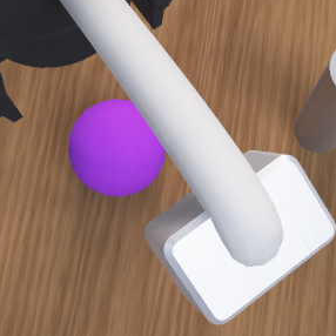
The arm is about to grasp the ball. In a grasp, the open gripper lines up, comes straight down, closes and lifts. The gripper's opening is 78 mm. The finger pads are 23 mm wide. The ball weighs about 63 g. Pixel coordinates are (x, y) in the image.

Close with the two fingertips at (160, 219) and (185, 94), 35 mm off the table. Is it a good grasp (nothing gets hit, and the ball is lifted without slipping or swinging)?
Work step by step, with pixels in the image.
Way in: clear.
The fingers overlap it by 13 mm from their tips.
They meet a corner or a slope.
That's too steep for friction to hold.
Answer: No
